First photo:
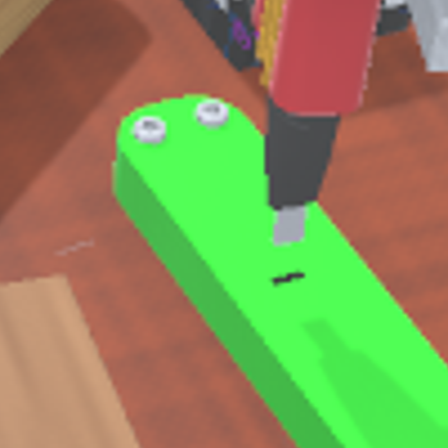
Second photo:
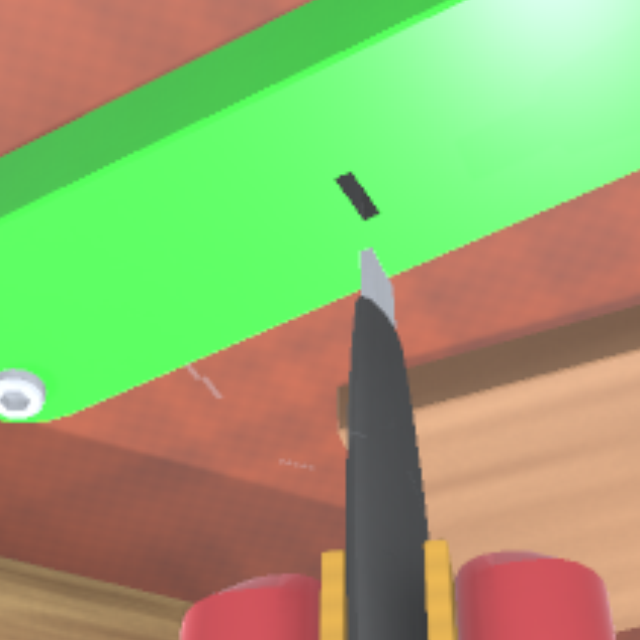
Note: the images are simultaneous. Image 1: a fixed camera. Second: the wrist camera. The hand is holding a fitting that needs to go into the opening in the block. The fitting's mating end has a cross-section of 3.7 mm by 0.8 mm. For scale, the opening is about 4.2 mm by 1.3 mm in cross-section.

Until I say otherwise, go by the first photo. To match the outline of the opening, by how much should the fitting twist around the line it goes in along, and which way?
Anticlockwise, 7°.
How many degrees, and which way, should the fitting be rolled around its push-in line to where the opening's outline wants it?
7° counterclockwise.
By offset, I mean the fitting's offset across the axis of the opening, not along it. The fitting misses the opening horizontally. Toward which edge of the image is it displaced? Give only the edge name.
left
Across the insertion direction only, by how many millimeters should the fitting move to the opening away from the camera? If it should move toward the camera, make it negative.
+1 mm
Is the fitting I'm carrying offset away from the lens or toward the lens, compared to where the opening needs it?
It's offset toward the lens.
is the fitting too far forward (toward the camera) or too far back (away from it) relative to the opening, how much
too far forward, 1 mm
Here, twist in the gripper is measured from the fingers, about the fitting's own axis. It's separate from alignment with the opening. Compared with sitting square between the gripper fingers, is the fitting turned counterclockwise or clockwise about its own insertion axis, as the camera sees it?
Counterclockwise
